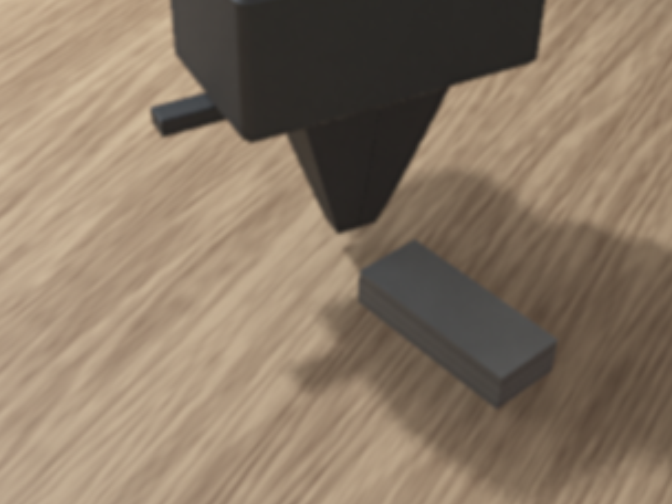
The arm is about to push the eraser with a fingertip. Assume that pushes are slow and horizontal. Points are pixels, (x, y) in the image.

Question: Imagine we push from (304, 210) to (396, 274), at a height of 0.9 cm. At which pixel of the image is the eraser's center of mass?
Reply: (453, 320)

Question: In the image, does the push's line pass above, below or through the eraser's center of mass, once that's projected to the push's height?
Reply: Through it

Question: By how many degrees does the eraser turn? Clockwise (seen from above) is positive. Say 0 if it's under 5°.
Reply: 0
